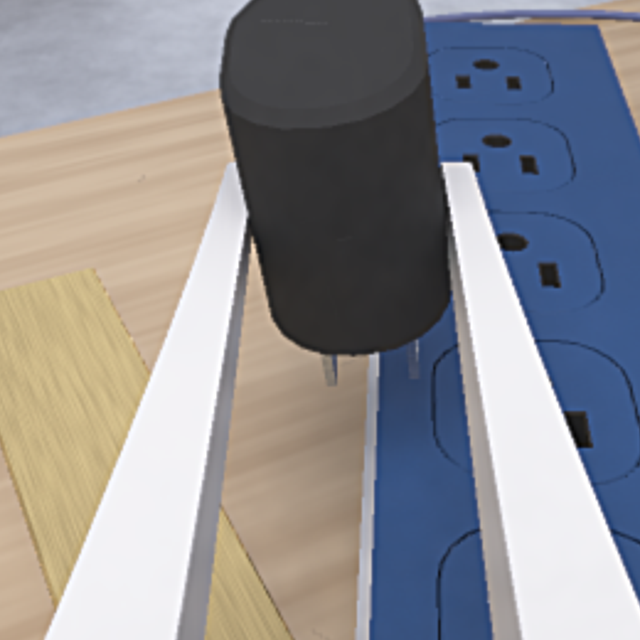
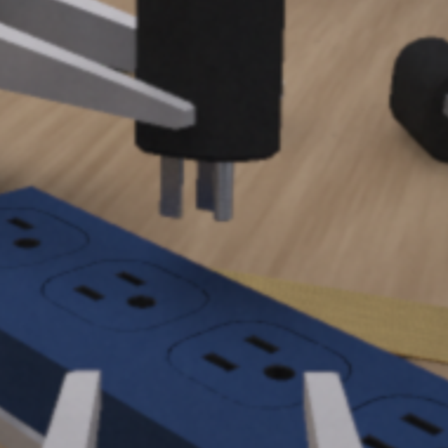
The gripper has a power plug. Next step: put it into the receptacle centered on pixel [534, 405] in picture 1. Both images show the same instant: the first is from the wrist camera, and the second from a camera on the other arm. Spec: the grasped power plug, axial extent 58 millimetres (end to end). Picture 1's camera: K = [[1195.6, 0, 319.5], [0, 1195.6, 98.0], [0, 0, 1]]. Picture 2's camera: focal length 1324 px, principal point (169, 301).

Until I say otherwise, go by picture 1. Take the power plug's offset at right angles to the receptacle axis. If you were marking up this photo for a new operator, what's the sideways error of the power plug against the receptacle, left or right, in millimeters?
Left, 26.1 mm

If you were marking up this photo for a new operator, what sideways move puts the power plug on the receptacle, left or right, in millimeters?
Right, 26.1 mm

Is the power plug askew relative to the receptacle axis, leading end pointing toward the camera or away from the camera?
away

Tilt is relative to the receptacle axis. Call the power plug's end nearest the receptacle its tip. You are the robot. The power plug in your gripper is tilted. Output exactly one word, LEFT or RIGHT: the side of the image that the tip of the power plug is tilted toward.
RIGHT

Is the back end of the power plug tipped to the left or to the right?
left
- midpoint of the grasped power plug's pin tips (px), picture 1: (372, 344)
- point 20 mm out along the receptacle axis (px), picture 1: (543, 303)
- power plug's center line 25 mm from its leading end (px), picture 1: (352, 224)
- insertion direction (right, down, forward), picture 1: [0.01, 0.90, 0.43]
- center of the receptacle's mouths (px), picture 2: (124, 293)
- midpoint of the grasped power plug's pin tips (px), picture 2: (204, 217)
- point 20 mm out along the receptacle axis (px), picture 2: (126, 212)
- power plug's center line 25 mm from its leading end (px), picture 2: (207, 112)
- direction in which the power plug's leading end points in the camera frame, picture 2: [-0.02, 0.97, 0.24]
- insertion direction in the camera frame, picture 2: [-0.04, 0.90, 0.43]
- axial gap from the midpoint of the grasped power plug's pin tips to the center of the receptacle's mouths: 12.1 mm
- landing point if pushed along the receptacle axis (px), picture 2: (202, 262)
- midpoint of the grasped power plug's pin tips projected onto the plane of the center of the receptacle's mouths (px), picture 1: (371, 404)

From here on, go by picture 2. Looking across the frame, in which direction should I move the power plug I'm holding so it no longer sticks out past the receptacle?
To the left.

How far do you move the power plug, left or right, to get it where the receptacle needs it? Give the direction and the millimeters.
18.2 mm left

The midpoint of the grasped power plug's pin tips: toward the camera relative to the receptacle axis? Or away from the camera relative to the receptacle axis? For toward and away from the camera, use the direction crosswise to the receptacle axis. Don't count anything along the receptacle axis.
away
